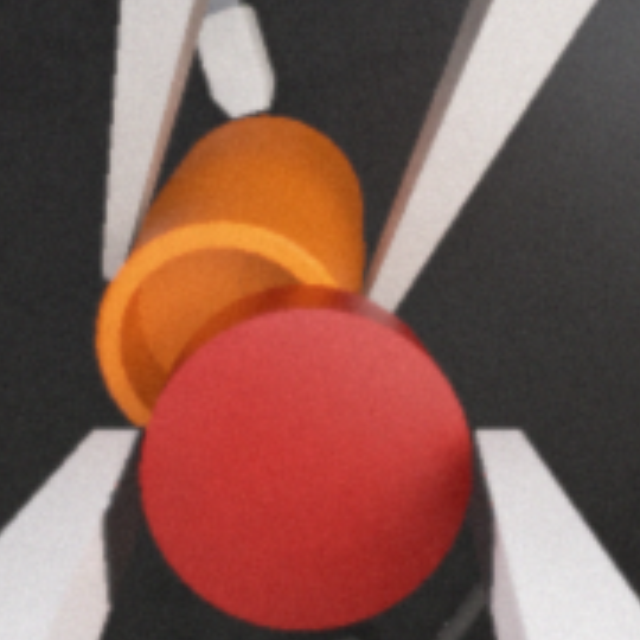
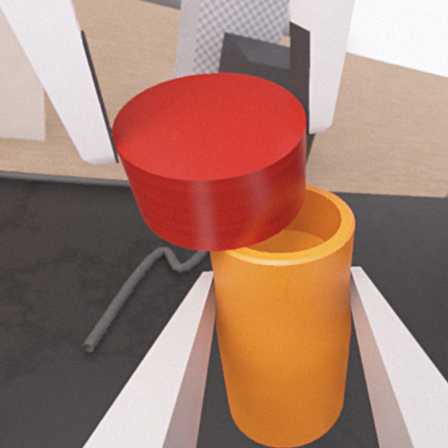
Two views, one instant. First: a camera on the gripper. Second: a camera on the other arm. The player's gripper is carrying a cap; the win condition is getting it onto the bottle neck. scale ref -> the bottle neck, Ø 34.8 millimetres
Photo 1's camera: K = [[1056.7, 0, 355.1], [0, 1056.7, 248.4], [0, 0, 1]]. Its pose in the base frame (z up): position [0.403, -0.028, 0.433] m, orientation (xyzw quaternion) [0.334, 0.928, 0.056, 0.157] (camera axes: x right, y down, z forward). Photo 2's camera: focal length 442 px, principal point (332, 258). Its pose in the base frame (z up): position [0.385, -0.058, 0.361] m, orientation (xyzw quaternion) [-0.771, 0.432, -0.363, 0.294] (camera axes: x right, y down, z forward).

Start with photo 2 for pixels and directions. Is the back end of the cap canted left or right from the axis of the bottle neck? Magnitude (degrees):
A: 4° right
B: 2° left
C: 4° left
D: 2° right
B
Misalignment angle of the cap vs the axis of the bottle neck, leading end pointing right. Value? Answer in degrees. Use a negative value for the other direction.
2
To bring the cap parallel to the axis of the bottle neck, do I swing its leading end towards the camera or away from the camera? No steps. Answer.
Towards
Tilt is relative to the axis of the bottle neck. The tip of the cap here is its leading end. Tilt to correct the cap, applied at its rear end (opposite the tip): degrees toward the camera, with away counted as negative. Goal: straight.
-11°
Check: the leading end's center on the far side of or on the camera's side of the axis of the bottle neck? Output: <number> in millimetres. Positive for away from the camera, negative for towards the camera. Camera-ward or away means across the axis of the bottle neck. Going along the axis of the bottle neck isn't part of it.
6.5
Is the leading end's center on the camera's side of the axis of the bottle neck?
No
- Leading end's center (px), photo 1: (303, 425)
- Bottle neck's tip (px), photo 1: (224, 347)
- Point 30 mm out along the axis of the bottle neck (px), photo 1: (191, 454)
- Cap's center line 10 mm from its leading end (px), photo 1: (305, 448)
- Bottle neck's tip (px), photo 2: (281, 216)
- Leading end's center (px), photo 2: (224, 191)
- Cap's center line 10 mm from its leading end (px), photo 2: (218, 156)
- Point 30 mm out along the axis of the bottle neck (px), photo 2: (277, 86)
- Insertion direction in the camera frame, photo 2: [-0.05, 0.78, 0.62]
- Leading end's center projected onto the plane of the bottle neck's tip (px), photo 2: (226, 205)
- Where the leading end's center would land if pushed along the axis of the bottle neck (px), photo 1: (304, 412)
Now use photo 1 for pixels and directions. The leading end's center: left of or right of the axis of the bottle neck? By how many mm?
12.4 mm right
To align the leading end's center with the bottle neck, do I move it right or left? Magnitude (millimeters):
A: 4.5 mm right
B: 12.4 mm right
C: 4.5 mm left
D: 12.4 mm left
D
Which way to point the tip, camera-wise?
Toward the camera.
